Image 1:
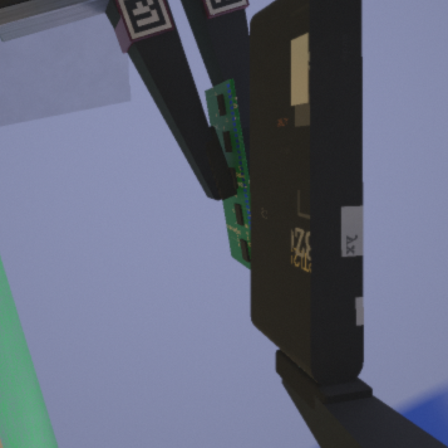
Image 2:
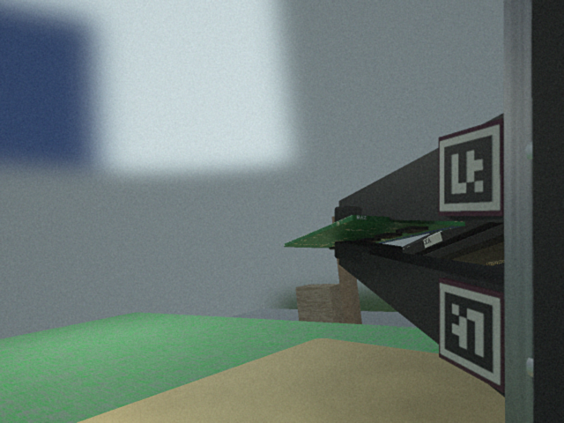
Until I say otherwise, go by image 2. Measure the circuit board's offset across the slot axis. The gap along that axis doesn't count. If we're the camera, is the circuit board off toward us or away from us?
away from us
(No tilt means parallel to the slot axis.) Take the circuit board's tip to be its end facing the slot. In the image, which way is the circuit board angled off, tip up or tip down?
Tip down
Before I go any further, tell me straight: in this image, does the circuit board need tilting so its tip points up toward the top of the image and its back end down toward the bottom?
Yes
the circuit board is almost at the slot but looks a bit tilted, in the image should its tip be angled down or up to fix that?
its tip should be angled up.
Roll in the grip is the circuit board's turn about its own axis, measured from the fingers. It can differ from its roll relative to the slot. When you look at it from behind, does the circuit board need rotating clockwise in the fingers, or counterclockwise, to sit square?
clockwise
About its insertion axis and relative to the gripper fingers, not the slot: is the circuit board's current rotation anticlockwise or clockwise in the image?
anticlockwise
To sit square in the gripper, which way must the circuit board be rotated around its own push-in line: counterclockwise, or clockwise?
It must be rotated clockwise, by 11 degrees.
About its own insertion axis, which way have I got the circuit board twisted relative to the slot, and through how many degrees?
Clockwise, through 9 degrees.
